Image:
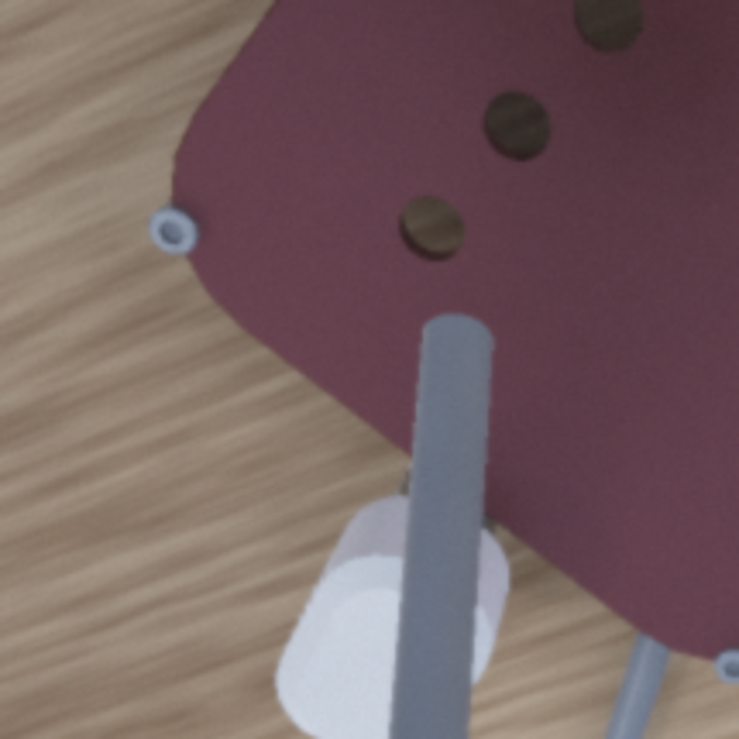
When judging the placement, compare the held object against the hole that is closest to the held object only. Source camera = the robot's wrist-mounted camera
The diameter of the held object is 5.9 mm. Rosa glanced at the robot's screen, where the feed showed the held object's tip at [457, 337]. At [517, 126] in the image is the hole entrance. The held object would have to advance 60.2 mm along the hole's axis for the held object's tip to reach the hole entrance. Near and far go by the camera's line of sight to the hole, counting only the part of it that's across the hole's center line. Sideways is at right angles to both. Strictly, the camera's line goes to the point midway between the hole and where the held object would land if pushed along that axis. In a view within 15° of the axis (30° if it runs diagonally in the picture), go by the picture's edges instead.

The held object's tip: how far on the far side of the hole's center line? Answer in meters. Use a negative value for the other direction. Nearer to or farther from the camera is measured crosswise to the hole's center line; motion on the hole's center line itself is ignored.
0.000

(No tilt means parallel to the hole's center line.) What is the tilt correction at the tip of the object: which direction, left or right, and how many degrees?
Right, 14°

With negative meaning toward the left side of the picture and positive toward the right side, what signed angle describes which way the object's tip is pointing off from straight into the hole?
-14°

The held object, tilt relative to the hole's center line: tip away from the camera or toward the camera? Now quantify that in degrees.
23° toward

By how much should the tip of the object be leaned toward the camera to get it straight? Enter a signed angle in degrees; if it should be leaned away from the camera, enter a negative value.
-23°

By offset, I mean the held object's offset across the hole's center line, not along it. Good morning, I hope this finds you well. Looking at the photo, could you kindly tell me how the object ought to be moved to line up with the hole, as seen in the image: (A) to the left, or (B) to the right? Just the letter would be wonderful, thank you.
A

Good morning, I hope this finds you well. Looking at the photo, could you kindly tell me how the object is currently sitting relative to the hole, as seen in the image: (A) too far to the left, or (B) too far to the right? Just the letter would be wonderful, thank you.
B

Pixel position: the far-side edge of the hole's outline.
[503, 156]

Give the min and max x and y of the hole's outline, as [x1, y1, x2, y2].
[482, 91, 551, 160]

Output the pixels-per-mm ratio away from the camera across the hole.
8.5

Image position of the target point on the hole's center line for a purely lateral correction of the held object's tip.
[424, 316]

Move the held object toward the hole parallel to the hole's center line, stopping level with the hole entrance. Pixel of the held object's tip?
[541, 143]
